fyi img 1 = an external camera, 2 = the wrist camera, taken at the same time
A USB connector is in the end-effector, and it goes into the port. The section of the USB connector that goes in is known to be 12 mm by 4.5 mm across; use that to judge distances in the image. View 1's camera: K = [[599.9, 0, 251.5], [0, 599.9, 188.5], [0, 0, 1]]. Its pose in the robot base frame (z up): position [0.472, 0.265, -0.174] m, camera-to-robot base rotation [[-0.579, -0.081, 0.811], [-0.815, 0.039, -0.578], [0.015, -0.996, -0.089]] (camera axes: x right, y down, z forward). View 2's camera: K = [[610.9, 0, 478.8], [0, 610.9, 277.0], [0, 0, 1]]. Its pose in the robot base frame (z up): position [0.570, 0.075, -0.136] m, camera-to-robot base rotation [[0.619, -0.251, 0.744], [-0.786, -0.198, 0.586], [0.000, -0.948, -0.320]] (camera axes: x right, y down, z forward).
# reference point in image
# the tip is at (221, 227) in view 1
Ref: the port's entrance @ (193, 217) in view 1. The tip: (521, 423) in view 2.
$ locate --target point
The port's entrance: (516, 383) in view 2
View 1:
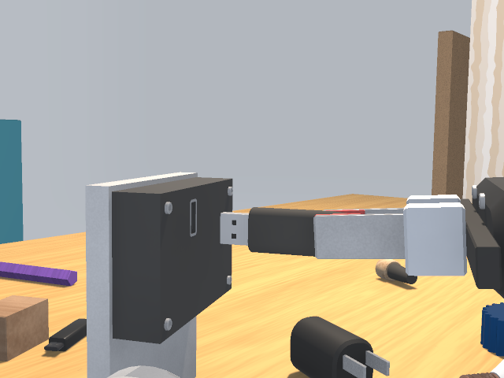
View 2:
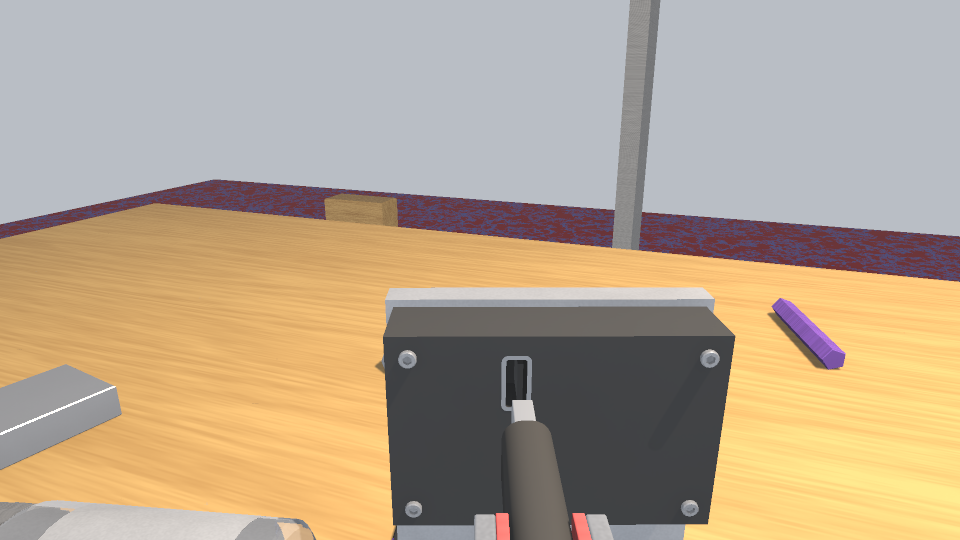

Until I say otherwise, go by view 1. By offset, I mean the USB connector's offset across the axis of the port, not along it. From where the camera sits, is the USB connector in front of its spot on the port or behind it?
behind
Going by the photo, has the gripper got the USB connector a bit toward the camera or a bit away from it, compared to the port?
A bit away from the camera, 1.0 mm.
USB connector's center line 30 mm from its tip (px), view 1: (297, 232)
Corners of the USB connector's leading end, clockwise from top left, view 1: (220, 213), (223, 211), (223, 241), (219, 243)
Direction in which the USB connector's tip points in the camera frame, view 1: [-0.96, -0.04, 0.27]
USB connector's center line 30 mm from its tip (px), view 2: (533, 518)
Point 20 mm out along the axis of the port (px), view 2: (522, 431)
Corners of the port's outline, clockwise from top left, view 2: (506, 360), (527, 360), (526, 407), (505, 407)
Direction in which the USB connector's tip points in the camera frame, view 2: [-0.01, -0.32, 0.95]
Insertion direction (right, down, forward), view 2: [-0.01, -0.32, 0.95]
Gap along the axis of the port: 11.7 mm
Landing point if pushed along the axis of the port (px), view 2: (518, 396)
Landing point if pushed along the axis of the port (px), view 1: (193, 226)
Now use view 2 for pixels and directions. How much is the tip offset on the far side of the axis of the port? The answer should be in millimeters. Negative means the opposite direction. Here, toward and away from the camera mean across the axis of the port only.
3.4
